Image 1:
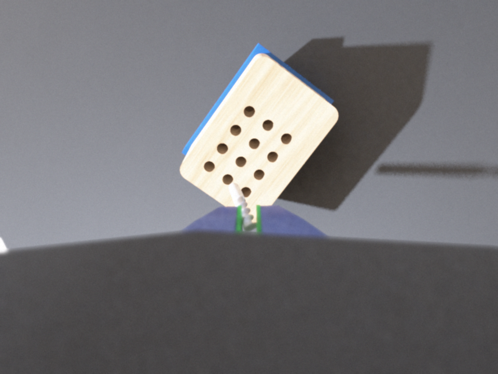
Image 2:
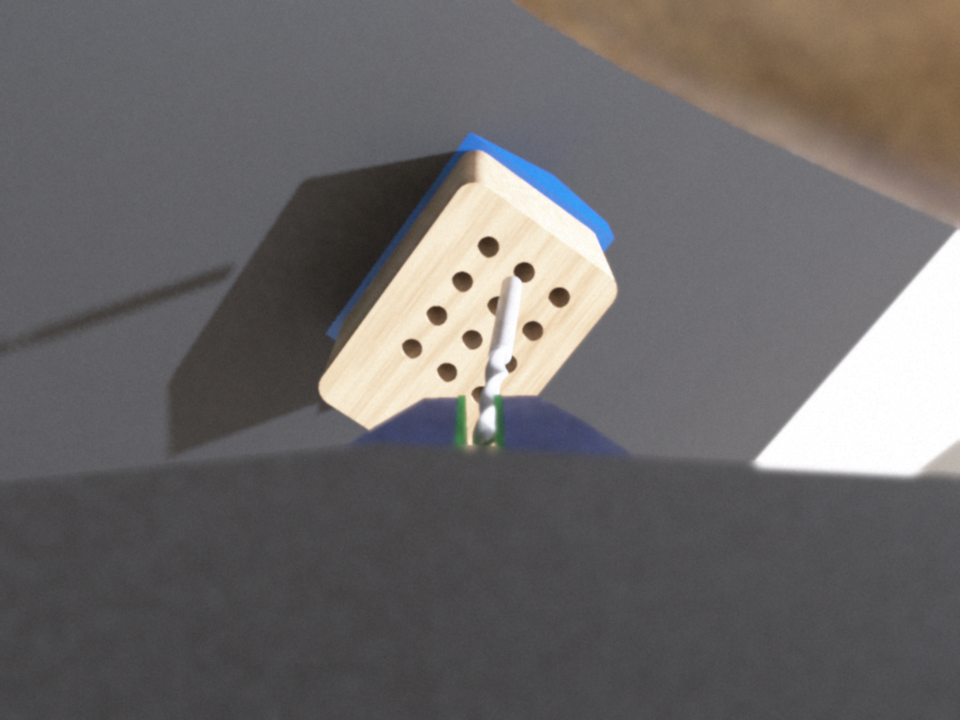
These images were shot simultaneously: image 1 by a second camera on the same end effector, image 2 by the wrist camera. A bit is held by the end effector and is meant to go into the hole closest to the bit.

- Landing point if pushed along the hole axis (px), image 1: (234, 180)
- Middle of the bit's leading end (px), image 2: (511, 284)

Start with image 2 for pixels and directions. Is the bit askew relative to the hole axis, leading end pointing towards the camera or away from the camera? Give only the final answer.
Towards

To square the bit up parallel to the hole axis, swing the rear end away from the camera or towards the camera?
Towards
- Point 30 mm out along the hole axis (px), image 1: (223, 208)
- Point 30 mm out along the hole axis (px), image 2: (532, 333)
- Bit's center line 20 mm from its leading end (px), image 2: (501, 342)

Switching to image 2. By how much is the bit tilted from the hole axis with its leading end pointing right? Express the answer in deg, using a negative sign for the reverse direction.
6

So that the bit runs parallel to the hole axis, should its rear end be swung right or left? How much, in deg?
6° right

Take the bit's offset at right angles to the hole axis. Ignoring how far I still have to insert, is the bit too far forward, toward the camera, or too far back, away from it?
It's too far forward.

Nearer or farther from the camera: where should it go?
farther
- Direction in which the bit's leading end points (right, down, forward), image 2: [0.10, -0.47, 0.88]
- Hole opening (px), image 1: (227, 179)
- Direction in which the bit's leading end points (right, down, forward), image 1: [-0.09, -0.15, 0.98]
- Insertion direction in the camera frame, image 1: [0.00, -0.28, 0.96]
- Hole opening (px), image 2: (524, 272)
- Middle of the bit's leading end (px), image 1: (234, 187)
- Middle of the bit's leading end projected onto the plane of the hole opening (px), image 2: (510, 270)
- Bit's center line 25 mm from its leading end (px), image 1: (240, 202)

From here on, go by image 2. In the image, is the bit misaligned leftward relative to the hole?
Yes

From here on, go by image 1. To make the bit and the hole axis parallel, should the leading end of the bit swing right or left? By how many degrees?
5° right

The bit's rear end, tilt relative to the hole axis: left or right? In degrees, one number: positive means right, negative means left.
5

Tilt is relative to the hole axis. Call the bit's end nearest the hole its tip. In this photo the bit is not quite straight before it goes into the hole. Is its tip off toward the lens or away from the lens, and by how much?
Away from the lens, 8°

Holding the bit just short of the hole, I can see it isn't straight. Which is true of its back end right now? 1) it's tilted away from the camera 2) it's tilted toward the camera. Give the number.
2
